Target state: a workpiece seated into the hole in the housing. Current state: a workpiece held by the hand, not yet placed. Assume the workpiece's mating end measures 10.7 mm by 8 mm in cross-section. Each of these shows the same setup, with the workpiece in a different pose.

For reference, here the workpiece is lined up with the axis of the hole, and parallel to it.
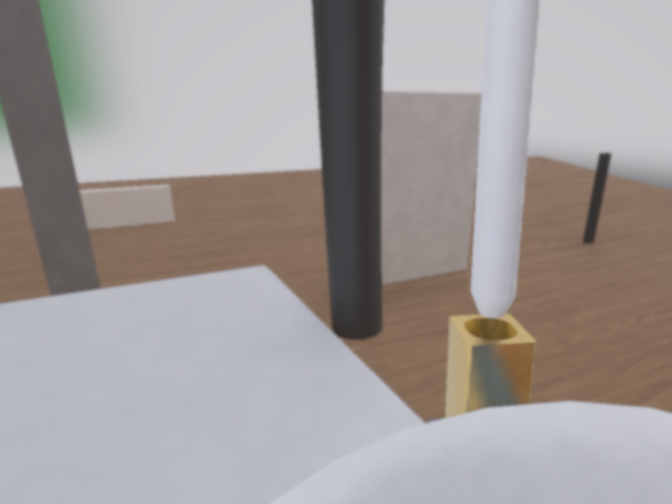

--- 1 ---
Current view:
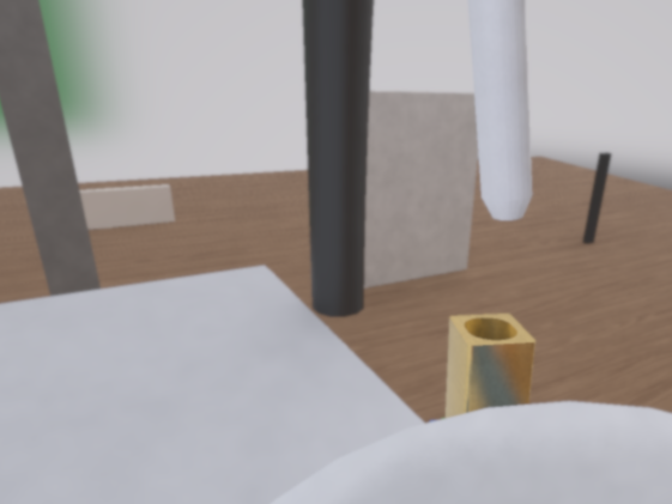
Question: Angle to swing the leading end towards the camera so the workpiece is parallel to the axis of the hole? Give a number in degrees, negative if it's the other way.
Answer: 2
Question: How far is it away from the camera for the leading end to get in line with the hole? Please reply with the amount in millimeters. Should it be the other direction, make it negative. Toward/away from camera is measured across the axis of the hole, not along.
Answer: -0.8
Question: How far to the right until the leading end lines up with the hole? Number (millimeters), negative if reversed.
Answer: -1.8
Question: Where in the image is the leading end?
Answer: x=507, y=216
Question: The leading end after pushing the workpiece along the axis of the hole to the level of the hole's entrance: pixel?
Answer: x=499, y=327
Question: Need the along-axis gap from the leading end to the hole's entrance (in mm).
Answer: 22.7 mm

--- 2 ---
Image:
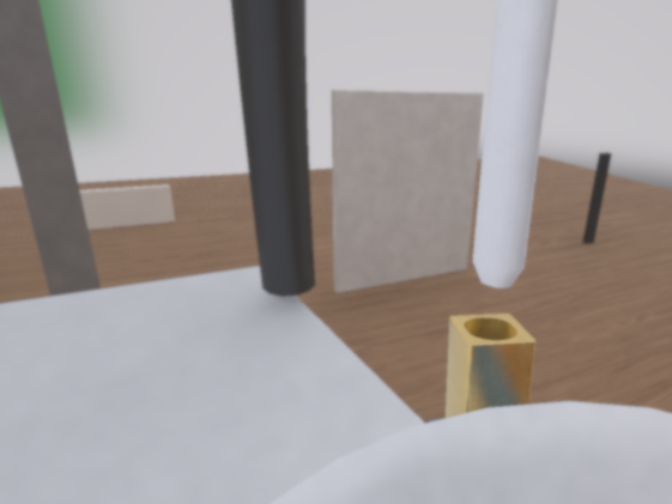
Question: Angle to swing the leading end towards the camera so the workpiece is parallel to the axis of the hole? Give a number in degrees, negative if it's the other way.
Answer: 0
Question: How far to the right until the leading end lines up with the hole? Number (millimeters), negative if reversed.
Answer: -0.5
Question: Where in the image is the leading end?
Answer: x=496, y=283
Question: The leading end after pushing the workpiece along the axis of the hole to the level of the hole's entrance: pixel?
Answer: x=492, y=328
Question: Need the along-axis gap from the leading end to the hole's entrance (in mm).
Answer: 9.7 mm

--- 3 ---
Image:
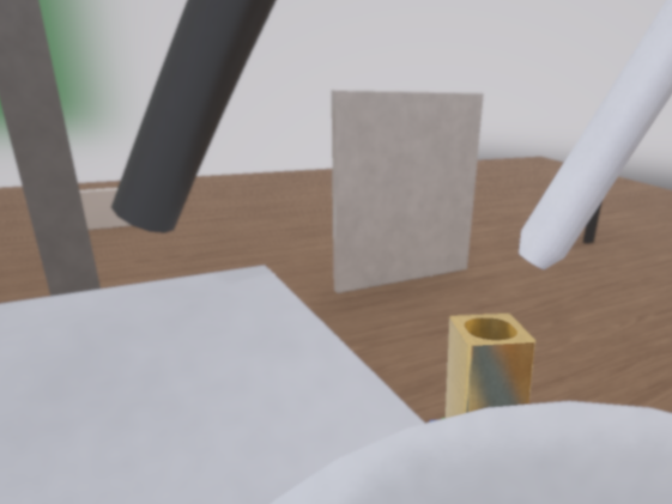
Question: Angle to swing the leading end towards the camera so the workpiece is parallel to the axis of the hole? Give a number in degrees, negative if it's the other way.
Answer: -6
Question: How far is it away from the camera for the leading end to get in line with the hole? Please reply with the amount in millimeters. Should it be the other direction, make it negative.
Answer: -2.2
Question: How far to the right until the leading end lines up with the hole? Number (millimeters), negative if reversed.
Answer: -7.1
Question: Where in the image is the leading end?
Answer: x=531, y=261
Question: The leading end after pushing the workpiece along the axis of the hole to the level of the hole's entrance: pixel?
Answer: x=525, y=327
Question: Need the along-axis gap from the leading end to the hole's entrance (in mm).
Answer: 14.1 mm
